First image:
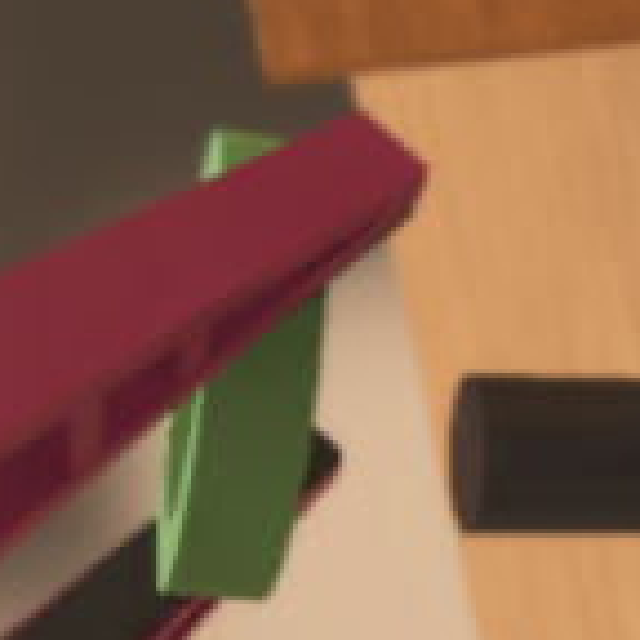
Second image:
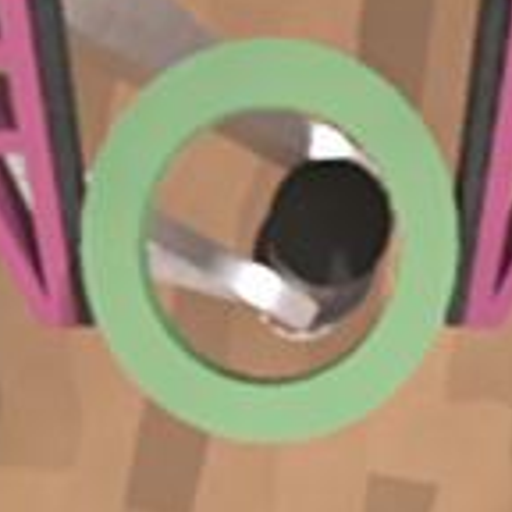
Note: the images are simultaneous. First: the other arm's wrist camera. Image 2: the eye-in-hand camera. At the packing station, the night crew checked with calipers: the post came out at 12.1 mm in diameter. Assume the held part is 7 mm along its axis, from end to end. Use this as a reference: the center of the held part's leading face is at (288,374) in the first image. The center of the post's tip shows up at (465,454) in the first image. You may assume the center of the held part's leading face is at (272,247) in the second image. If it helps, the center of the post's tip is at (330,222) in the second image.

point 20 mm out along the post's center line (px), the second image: (338,201)

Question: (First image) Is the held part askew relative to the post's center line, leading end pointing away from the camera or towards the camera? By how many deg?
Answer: 0°

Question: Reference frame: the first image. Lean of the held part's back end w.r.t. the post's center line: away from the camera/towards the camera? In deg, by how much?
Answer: 0°
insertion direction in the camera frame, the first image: [0.96, 0.01, 0.29]
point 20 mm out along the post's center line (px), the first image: (190,452)
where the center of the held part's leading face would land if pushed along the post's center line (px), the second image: (272,258)
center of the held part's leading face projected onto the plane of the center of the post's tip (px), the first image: (476,379)
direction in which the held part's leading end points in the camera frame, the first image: [0.95, 0.11, 0.29]

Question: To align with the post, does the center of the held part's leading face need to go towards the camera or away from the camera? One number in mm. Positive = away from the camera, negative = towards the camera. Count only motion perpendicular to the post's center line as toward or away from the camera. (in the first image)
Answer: 3.3

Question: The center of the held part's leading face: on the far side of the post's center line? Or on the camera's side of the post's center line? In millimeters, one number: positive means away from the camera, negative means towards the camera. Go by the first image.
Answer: -3.3
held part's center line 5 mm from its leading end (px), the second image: (269,249)
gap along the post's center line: 13.5 mm

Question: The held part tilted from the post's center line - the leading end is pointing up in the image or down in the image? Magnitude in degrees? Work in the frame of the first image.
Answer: 6° down

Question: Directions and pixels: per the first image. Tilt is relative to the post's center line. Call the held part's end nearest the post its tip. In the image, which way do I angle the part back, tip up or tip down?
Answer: Tip up
